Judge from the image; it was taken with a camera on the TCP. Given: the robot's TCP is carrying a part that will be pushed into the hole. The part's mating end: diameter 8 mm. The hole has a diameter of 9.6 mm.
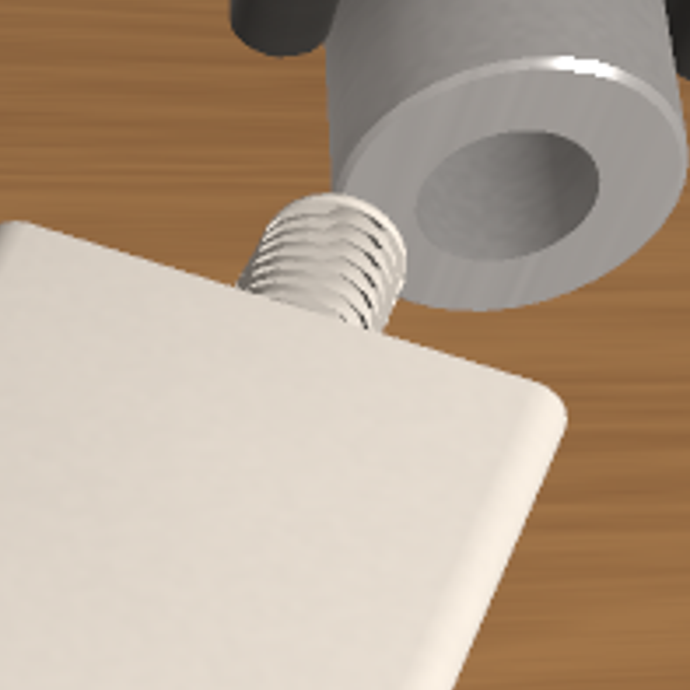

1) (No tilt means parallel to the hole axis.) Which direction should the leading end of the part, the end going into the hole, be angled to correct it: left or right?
left
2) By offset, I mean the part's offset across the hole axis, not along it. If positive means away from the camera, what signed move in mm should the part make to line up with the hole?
+4.6 mm
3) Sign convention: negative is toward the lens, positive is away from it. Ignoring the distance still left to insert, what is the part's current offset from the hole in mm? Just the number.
-4.6
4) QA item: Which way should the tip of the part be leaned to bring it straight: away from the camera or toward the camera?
The tip should be leaned 13° toward the camera.
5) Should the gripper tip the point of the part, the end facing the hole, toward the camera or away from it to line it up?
Toward the camera
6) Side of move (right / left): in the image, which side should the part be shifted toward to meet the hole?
Right
